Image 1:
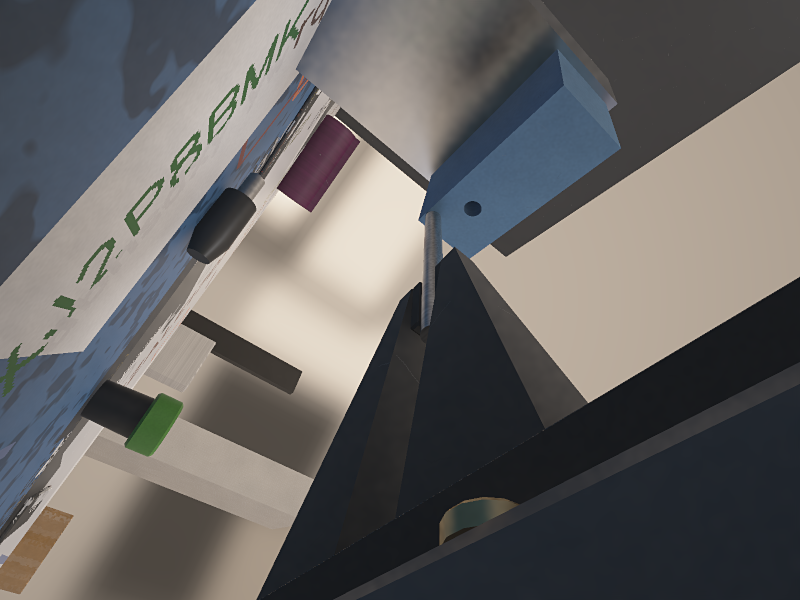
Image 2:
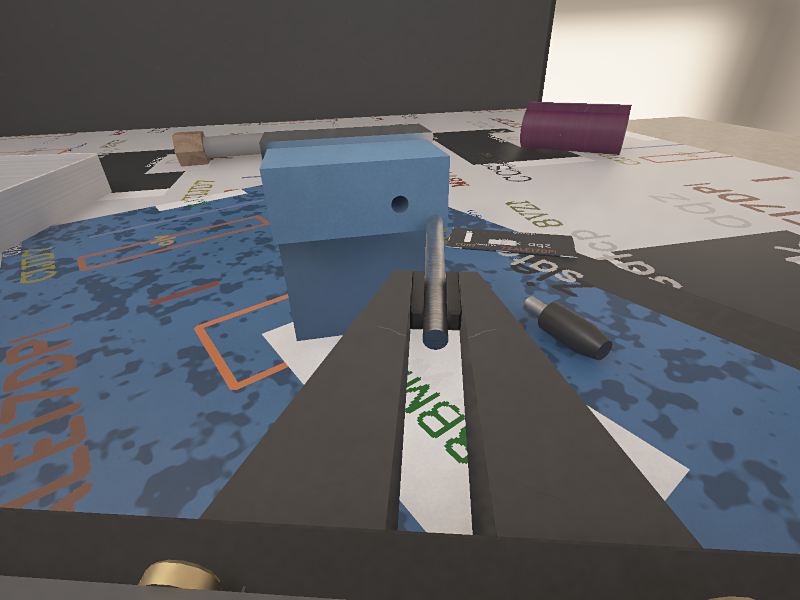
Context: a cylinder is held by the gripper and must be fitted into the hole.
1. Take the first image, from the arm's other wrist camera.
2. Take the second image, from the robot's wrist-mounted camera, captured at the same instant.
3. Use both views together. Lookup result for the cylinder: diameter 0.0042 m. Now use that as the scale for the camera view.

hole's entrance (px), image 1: [472, 208]
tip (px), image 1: [433, 218]
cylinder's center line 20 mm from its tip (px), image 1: [433, 253]
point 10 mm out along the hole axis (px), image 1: [469, 232]
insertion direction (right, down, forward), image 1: [0.20, -0.71, 0.67]
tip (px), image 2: [434, 222]
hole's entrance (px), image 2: [399, 204]
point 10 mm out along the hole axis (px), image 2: [408, 217]
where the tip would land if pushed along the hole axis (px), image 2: [434, 221]
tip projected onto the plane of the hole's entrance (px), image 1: [433, 217]
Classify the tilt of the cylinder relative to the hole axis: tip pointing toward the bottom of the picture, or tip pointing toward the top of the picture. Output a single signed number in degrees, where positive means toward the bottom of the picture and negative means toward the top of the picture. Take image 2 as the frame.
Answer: -2
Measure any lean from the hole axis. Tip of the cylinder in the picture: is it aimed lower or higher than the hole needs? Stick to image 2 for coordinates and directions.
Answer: higher
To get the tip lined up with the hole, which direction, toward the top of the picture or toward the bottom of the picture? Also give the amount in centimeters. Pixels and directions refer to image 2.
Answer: 0.51 cm up
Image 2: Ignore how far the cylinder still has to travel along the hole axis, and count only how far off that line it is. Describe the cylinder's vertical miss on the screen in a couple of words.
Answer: Too far down
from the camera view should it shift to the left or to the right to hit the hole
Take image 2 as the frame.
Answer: to the left
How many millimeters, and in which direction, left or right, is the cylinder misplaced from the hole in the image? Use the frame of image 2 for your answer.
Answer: 9.1 mm, right
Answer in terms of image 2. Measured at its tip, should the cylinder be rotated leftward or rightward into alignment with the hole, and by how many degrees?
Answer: Leftward, 15°
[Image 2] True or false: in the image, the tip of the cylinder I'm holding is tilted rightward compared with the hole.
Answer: True
